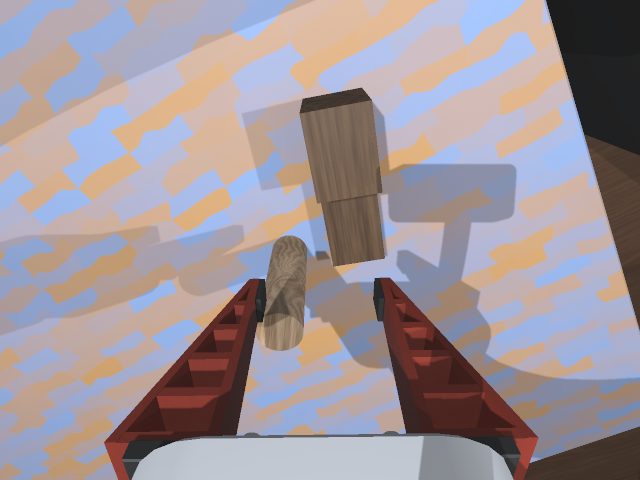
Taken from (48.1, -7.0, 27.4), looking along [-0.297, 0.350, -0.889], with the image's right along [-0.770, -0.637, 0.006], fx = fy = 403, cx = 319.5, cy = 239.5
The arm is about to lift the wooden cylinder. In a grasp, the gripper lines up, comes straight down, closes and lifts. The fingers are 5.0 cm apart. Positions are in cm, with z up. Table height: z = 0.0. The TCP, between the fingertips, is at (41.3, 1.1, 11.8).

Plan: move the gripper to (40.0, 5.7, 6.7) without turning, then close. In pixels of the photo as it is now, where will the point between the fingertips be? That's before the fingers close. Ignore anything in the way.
(287, 300)

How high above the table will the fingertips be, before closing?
6.7 cm

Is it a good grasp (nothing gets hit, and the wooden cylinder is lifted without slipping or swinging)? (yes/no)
yes

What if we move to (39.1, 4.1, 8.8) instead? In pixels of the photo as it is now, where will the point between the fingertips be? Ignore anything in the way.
(315, 312)

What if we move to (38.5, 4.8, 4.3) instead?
(316, 282)

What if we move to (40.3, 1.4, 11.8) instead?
(331, 303)

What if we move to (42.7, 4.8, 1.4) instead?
(270, 230)

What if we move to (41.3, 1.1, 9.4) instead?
(319, 263)

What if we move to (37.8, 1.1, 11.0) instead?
(372, 316)

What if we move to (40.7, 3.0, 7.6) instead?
(306, 274)

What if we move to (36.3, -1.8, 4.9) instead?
(410, 239)
